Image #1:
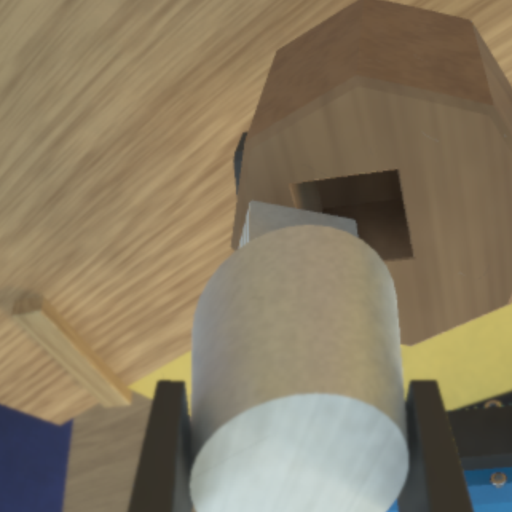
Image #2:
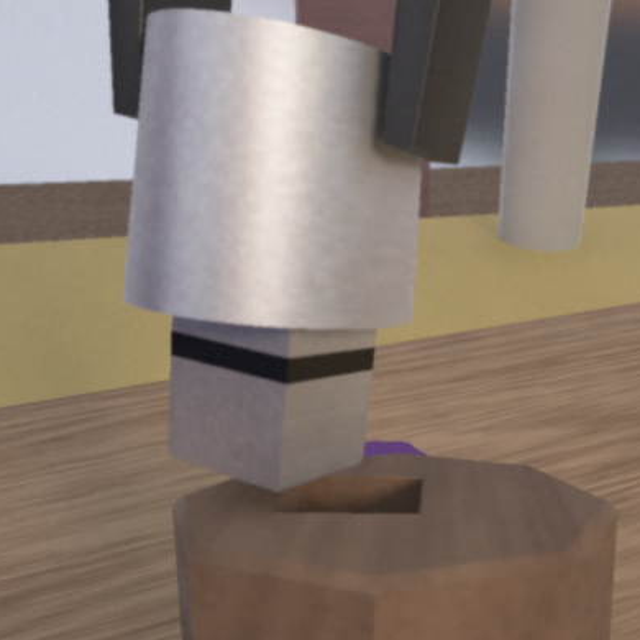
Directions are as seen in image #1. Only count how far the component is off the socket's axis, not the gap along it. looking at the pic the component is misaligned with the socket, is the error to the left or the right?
to the left
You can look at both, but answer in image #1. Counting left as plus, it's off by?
11.0 mm
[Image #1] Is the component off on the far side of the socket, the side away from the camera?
Yes
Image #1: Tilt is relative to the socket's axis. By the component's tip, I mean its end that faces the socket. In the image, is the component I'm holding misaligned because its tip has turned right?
No
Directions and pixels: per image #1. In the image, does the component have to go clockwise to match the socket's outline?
No.
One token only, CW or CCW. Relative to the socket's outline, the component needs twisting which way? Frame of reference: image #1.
CCW
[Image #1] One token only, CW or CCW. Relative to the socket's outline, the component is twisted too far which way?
CW
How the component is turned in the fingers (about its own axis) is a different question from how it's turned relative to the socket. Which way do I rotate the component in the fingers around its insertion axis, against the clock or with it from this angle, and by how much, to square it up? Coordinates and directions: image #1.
Against the clock, 12.7°
